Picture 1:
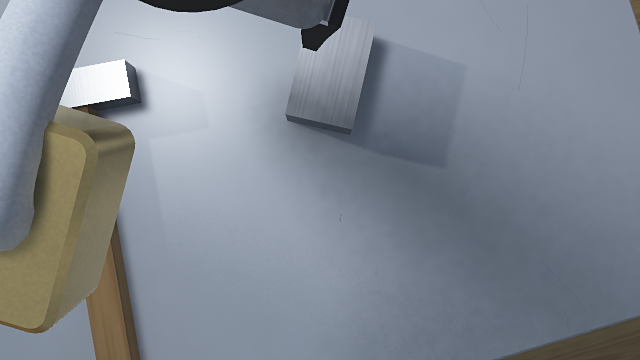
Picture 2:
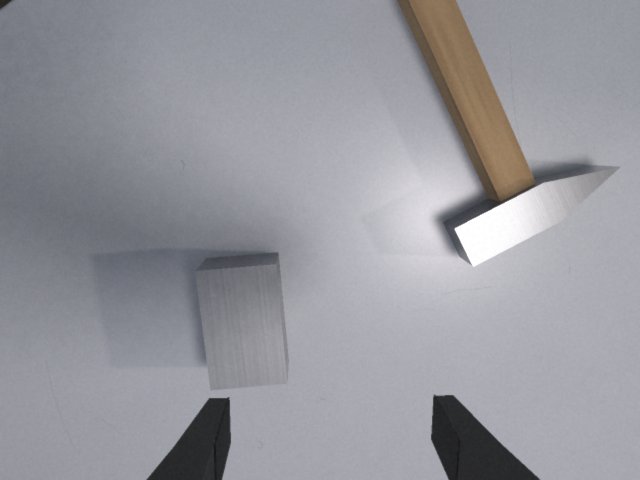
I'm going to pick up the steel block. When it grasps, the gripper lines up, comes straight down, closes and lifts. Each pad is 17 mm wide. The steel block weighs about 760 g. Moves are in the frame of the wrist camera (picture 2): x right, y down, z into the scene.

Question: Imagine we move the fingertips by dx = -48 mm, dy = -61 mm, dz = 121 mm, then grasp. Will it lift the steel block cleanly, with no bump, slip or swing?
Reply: No
